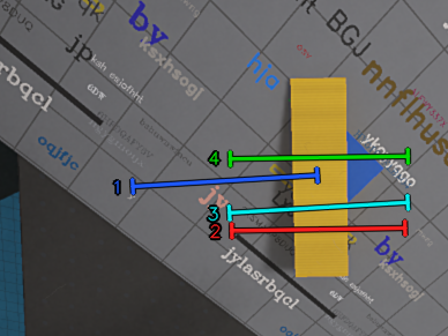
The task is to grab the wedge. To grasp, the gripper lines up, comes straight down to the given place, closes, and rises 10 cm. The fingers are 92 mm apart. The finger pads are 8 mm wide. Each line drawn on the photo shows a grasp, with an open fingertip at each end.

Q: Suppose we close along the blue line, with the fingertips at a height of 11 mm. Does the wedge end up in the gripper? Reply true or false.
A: false
